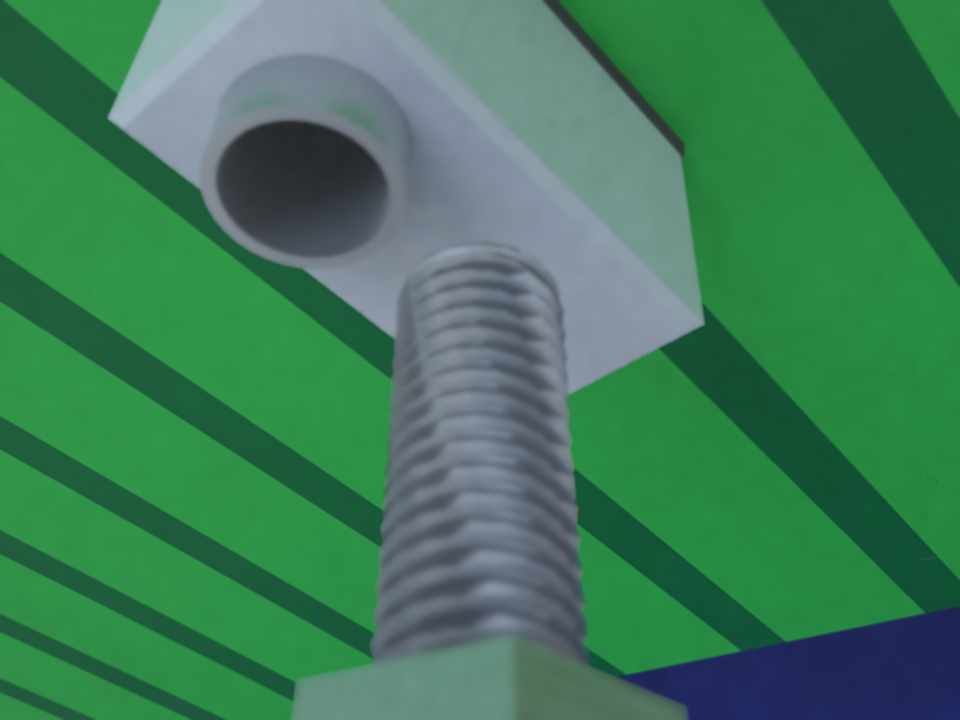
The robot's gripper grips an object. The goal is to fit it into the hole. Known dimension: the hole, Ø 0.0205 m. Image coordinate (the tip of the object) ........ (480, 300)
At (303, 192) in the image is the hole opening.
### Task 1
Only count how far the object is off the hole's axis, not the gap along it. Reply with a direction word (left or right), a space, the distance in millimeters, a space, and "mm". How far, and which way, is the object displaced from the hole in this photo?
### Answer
right 22.5 mm
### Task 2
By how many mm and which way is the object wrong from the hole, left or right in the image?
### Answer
22.5 mm right
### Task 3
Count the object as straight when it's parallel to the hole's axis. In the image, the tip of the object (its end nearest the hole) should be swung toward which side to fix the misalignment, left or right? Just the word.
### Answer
right
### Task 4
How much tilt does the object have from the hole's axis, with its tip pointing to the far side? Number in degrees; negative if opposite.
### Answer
2.0
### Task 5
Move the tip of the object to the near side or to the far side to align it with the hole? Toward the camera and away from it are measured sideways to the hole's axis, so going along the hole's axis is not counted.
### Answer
near side
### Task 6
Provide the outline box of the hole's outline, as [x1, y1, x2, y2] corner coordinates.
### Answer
[215, 119, 389, 257]
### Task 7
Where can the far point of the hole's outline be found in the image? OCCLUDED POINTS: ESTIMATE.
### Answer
(299, 256)
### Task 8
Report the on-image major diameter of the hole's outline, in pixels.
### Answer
177 px
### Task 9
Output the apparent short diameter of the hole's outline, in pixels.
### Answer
134 px
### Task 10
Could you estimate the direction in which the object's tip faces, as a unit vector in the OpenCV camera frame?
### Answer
[0.00, -0.71, 0.70]
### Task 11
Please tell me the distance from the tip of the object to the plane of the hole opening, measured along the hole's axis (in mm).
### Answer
5.8 mm
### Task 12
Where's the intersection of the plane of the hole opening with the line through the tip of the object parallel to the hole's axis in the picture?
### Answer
(481, 268)
